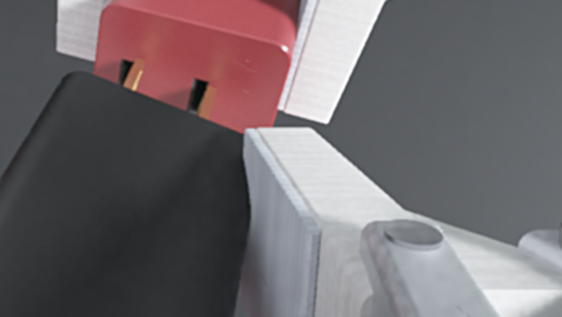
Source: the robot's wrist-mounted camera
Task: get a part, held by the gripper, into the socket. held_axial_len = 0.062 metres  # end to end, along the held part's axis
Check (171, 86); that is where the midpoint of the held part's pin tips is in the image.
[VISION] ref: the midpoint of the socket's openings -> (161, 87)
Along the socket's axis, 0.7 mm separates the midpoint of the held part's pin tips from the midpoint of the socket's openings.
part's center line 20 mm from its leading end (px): (141, 164)
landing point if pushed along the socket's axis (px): (172, 83)
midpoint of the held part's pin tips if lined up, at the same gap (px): (160, 89)
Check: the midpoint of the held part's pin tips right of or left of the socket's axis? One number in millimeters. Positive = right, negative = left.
1.5
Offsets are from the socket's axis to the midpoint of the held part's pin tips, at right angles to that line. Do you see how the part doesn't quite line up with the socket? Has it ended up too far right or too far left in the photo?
It's ended up too far right.
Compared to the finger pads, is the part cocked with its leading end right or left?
right
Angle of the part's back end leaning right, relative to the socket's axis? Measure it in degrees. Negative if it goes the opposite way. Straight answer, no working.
1
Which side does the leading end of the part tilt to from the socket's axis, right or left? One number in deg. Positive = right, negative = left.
-1
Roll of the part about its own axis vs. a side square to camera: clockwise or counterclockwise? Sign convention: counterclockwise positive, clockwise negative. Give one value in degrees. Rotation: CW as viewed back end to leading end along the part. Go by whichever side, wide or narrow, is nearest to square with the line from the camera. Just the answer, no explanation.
-1
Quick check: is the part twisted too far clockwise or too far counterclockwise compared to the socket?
clockwise
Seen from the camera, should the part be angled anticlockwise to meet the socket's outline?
Yes
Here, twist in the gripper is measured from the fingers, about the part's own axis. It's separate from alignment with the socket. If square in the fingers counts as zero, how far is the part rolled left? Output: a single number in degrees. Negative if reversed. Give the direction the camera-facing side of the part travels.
-14
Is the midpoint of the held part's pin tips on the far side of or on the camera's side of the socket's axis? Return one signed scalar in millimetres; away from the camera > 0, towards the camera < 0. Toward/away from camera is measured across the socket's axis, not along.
-1.7
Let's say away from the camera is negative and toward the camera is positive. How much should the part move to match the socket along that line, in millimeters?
-1.7 mm
